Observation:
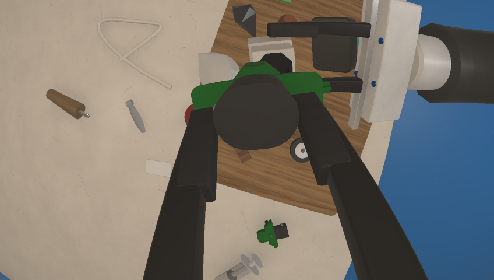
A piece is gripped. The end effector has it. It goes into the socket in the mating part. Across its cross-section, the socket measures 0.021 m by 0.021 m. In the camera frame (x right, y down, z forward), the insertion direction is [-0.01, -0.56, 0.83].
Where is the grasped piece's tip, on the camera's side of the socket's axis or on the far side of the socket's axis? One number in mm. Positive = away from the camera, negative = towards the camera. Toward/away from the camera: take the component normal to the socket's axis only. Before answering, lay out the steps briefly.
Tip at (258, 81), socket at (274, 70)
Gap along the axis ≈ 26.7 mm
Pushed straight in, it lands at (255, 65)
Its miss has a component of 9.8 px towards the camera
Scale that way ≈ 1.65 px/mm
Offset = 9.8 / 1.65 = 5.9 mm
So: -5.9
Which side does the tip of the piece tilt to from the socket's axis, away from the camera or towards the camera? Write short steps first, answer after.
Tip at (258, 81)
30 mm back along its center line: (257, 100)
If it were straight, that would be at (262, 110)
The difference has a component of 11.0 px towards the camera
At about 2.49 px/mm, that's 11.0 / 2.49 = 4.4 mm
Its tail end leans asin(4.4 / 30) = 8° that way, so its tip points away from the camera
So: away
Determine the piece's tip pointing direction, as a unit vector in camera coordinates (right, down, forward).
[0.06, -0.44, 0.90]
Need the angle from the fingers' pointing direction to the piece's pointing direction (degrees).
14 deg
